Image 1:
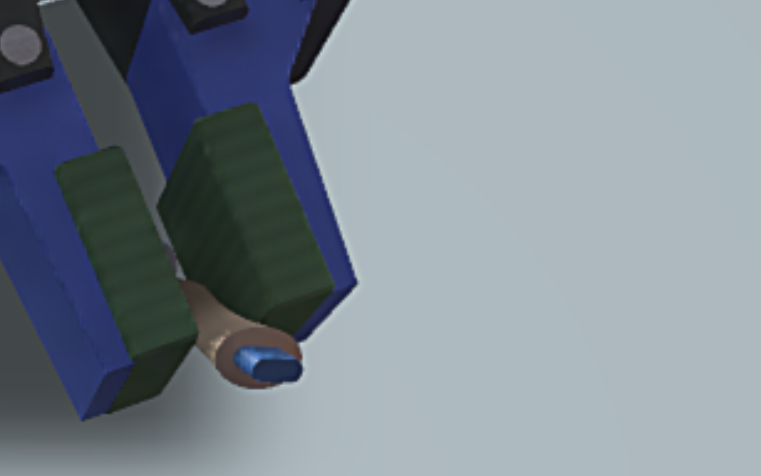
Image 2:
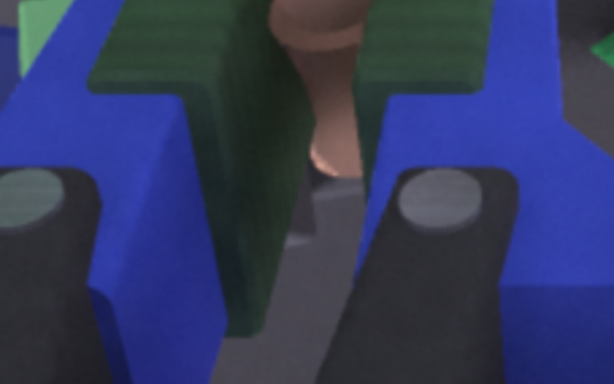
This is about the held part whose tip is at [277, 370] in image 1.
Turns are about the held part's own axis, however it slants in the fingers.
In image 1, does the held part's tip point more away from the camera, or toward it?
Toward

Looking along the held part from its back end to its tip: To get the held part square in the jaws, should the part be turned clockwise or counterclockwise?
Clockwise

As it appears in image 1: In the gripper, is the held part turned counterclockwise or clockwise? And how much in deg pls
20 deg clockwise
